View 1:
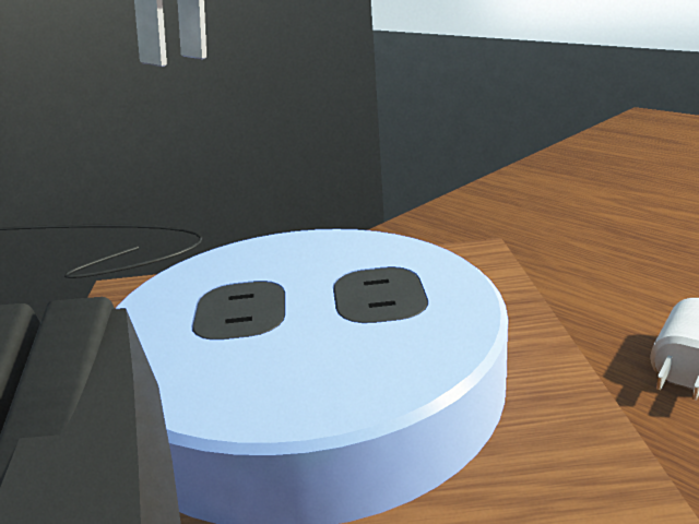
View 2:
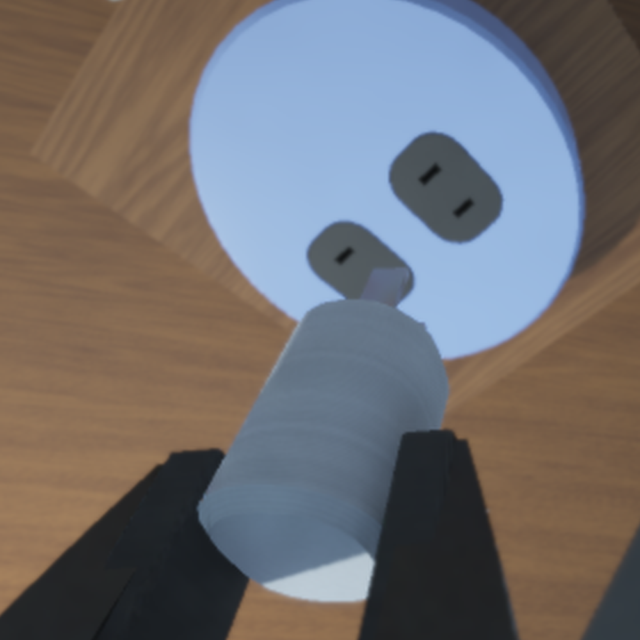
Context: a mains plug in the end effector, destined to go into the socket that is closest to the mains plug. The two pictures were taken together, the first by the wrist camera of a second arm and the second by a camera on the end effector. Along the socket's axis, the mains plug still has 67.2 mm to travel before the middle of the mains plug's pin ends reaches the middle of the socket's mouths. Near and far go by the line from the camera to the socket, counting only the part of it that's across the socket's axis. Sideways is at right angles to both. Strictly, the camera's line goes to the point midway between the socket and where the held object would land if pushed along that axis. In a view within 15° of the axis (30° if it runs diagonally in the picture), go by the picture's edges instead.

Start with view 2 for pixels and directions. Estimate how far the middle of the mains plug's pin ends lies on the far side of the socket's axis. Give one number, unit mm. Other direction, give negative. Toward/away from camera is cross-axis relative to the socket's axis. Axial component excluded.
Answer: -6.8

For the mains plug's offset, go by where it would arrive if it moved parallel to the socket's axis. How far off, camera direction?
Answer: 6.8 mm too close to the camera.

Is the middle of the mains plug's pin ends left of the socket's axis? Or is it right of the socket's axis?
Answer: left

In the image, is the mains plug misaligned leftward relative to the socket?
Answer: Yes

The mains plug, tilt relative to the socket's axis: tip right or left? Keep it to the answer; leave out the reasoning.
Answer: right

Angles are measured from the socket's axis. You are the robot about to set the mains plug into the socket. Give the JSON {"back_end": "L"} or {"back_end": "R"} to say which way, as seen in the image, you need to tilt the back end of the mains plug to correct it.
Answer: {"back_end": "R"}

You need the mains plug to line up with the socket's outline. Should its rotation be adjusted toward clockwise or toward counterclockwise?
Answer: It should be adjusted toward counterclockwise.

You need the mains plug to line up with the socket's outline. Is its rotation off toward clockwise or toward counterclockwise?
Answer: It's off toward clockwise.

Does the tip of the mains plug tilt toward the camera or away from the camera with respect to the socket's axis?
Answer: toward

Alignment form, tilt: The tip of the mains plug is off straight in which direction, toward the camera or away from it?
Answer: The tip is off straight by 6° toward the camera.
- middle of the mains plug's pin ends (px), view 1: (174, 61)
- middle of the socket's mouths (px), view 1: (239, 308)
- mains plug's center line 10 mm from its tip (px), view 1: (170, 13)
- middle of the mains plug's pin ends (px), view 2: (401, 298)
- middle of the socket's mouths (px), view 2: (447, 191)
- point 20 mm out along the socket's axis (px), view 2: (439, 223)
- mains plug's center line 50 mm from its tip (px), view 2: (314, 529)
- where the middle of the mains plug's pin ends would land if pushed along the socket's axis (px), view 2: (440, 164)
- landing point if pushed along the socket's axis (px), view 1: (222, 321)
